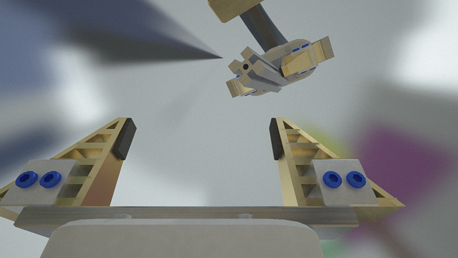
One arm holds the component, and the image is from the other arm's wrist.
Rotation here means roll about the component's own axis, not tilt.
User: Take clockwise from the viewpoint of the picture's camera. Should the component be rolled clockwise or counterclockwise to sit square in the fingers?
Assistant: Clockwise
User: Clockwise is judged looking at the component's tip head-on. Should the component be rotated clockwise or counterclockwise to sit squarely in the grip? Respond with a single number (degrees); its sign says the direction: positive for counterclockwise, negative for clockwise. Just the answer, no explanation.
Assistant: -20
